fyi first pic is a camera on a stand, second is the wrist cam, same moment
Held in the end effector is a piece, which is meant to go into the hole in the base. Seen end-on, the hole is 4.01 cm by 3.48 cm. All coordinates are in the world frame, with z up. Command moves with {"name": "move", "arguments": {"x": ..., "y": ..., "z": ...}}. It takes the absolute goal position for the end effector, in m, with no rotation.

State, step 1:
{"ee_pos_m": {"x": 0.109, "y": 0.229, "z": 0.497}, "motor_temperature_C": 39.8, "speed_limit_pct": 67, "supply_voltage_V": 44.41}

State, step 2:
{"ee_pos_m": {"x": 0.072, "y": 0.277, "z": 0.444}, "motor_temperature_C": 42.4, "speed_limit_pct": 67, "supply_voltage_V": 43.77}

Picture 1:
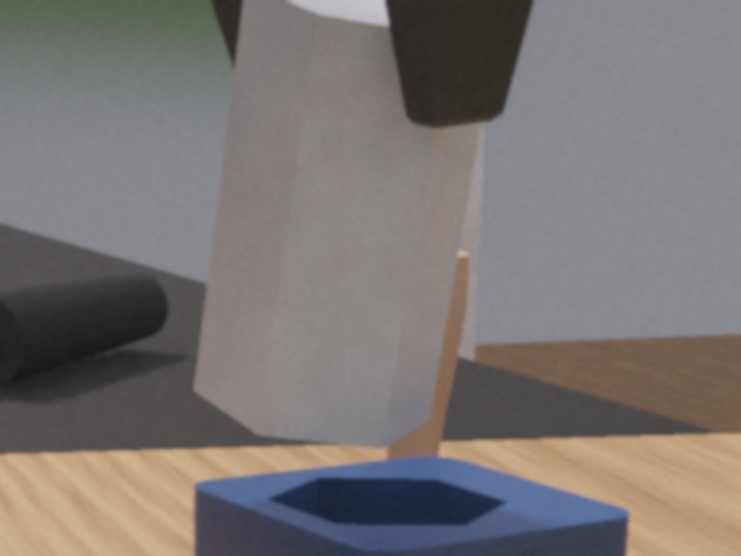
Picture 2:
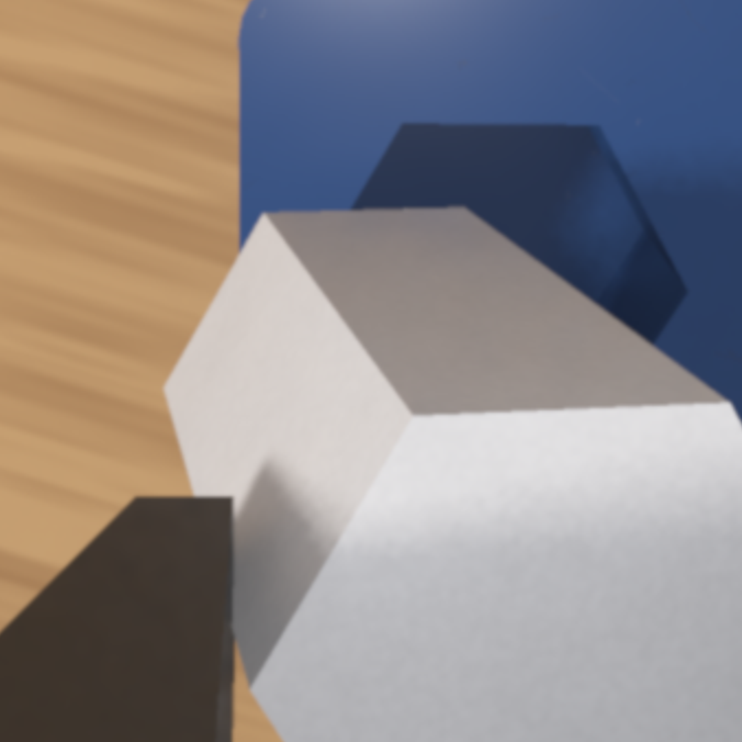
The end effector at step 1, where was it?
{"x": 0.109, "y": 0.229, "z": 0.497}
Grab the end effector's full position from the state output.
{"x": 0.072, "y": 0.277, "z": 0.444}
